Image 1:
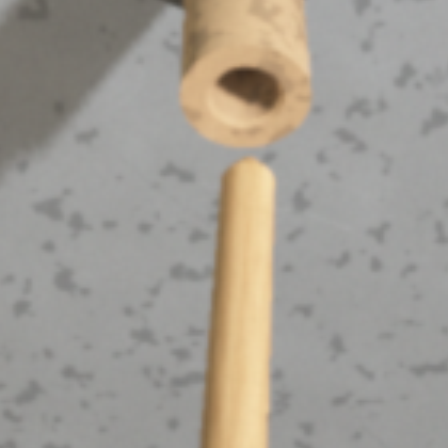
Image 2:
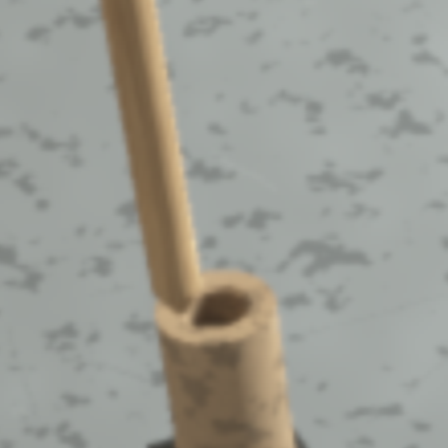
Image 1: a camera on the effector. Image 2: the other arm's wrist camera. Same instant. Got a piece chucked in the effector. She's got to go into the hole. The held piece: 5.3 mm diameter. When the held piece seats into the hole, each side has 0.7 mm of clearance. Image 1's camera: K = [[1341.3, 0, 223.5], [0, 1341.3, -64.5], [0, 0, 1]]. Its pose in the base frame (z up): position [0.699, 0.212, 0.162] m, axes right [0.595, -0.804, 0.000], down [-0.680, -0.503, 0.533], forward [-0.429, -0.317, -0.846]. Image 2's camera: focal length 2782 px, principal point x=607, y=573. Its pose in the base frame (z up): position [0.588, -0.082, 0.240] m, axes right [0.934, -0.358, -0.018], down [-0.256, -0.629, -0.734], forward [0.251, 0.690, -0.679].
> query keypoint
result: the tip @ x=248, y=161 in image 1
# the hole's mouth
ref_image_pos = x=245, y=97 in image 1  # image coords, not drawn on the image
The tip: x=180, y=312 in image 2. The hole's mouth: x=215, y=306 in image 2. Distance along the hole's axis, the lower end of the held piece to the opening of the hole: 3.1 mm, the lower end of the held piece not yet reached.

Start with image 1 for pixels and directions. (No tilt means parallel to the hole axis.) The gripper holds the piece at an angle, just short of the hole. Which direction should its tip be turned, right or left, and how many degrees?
Left, 3 degrees

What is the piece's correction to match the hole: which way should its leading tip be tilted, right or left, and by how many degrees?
Left, 3 degrees

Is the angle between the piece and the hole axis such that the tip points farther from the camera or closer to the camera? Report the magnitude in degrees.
farther, 2 deg

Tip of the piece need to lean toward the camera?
Yes

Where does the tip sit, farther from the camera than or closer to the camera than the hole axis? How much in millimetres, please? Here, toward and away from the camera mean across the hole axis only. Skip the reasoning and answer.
farther, 5.7 mm

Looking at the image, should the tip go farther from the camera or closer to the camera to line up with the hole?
closer
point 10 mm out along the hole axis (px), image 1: x=247, y=165
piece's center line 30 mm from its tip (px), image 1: x=235, y=401
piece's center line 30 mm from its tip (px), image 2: x=137, y=62
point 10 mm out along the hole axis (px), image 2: x=204, y=231
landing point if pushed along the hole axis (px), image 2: x=184, y=335
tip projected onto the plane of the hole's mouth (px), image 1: x=248, y=140
